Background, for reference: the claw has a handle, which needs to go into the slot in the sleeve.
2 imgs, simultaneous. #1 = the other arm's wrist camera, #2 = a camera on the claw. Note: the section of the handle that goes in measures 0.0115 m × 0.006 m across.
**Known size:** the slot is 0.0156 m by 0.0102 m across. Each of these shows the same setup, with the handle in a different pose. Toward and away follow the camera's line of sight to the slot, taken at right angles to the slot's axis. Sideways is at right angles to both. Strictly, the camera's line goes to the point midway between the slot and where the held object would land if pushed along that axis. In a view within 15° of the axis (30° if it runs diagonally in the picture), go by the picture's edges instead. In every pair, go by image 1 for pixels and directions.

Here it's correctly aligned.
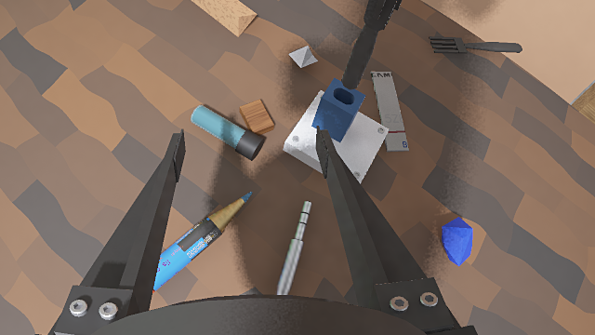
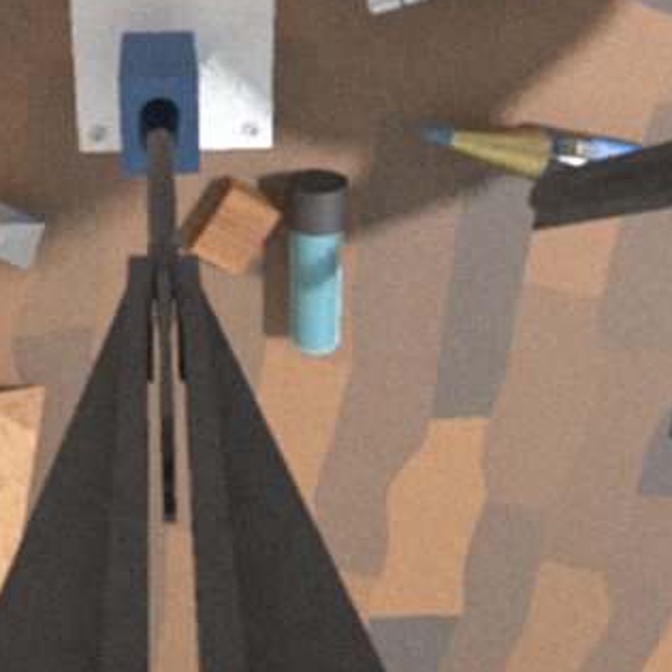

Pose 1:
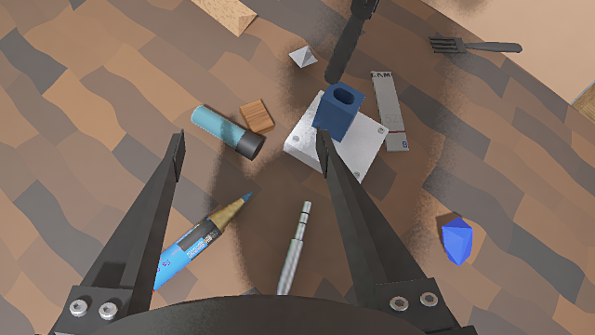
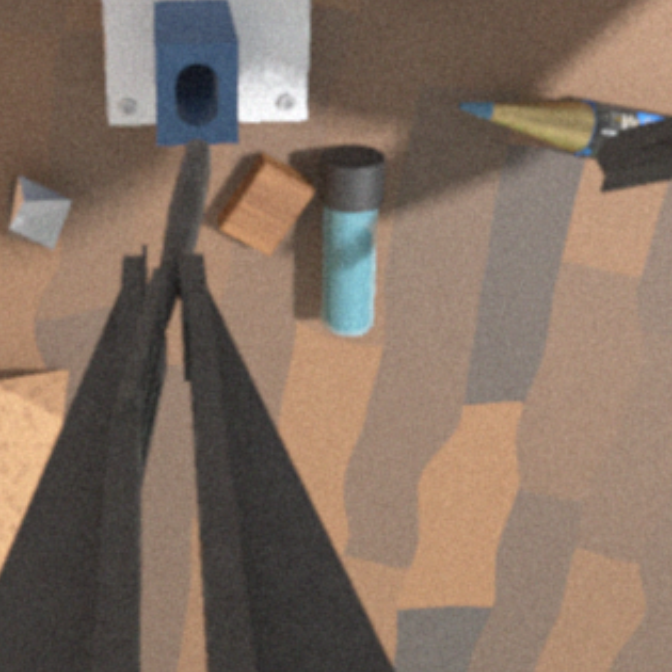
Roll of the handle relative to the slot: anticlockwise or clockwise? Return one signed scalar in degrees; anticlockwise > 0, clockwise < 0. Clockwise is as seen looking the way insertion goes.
0
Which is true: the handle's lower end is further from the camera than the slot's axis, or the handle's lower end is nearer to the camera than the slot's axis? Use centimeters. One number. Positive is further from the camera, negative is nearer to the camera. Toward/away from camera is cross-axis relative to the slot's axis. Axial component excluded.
0.2
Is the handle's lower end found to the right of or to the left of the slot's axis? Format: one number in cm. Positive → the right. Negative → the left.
-1.2
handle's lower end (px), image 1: (329, 81)
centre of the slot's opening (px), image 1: (343, 96)
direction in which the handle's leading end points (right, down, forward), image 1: [-0.12, 0.58, 0.81]
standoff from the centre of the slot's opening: 0.7 cm

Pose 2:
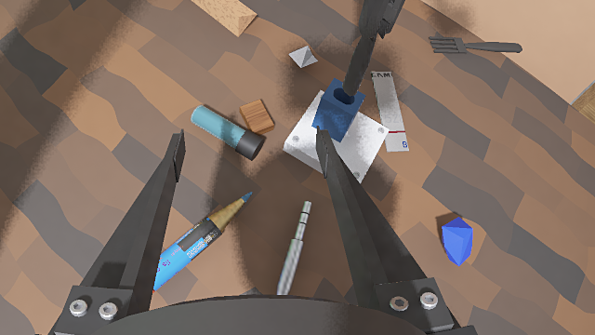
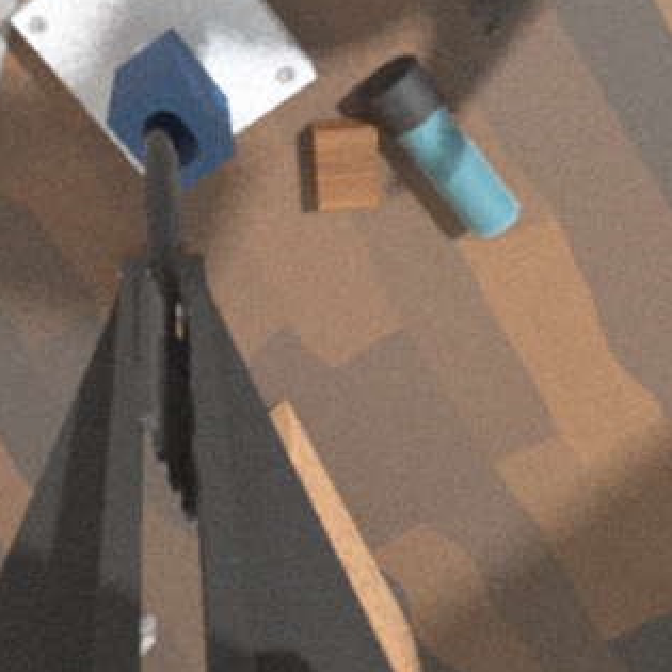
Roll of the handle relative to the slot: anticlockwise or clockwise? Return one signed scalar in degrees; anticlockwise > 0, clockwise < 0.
-17
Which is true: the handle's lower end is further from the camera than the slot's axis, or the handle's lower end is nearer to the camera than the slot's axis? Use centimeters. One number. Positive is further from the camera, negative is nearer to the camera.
0.2
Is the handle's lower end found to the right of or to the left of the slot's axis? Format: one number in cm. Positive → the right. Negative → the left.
0.1
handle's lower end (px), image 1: (348, 92)
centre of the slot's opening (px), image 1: (343, 96)
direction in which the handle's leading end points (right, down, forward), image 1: [0.01, 0.50, 0.86]
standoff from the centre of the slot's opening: 0.4 cm

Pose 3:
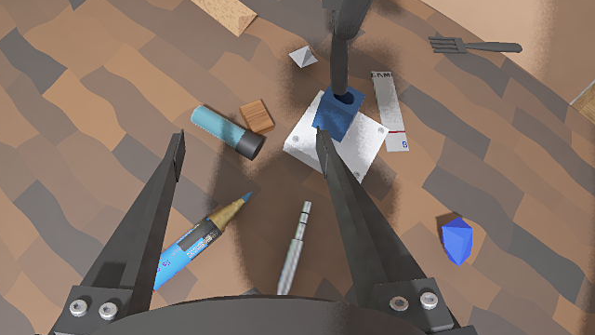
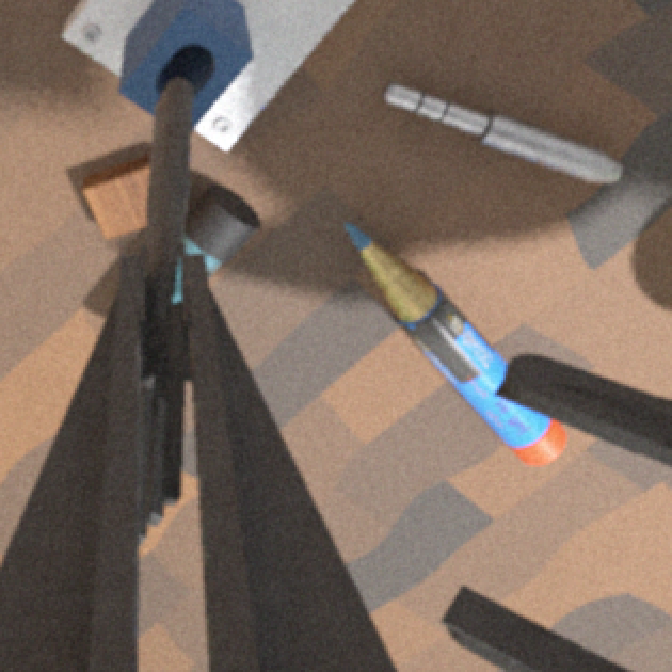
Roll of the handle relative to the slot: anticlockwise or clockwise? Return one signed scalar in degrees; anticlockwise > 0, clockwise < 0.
10
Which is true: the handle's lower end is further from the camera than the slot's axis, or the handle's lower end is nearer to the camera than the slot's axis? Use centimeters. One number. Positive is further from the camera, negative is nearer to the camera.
0.0
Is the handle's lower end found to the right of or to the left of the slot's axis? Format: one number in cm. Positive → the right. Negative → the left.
-0.4
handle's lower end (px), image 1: (338, 92)
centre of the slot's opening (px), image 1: (343, 96)
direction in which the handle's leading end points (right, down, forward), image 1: [0.18, 0.53, 0.83]
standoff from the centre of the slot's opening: 0.1 cm

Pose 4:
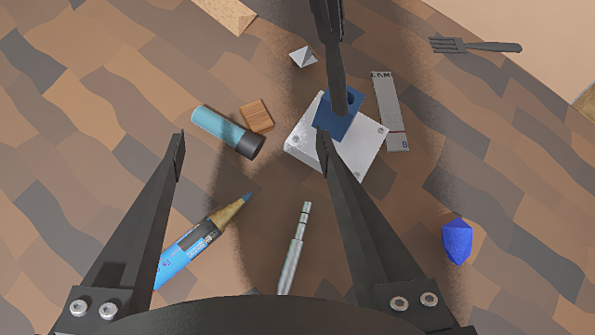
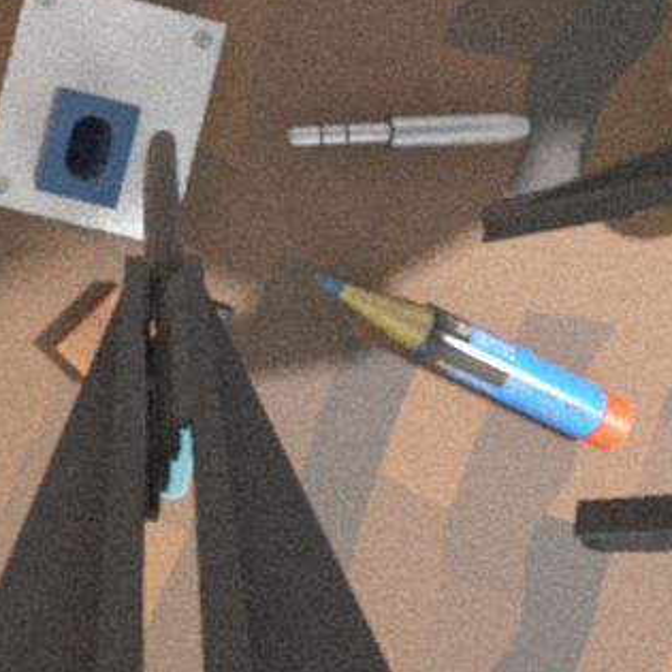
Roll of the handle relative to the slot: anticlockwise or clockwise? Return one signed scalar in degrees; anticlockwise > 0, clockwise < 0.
1
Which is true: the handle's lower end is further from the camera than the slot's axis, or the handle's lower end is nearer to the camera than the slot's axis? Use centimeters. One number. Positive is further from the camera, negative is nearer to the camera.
-1.6
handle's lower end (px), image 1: (340, 114)
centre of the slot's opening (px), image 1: (343, 96)
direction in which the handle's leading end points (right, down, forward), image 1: [0.25, 0.67, 0.70]
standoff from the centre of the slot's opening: 0.3 cm
